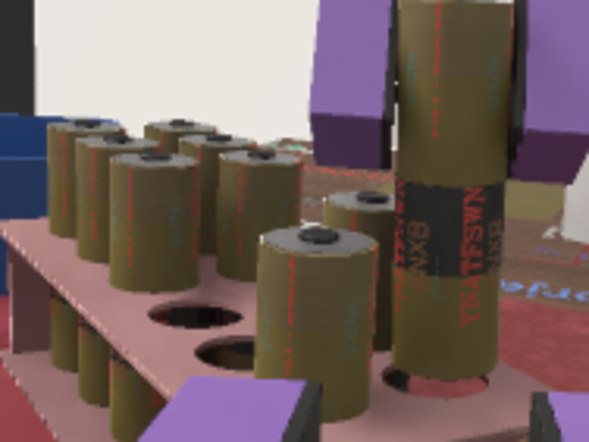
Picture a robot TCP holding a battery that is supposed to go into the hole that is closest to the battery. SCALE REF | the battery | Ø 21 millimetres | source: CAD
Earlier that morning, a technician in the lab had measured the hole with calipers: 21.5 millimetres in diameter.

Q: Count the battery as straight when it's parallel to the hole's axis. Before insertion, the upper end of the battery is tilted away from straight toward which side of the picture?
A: Left
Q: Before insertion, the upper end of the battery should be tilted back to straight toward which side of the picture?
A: Right
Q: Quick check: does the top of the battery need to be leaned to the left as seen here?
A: No.
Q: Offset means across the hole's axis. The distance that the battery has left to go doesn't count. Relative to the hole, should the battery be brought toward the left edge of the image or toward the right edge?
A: It should be brought toward the left edge.
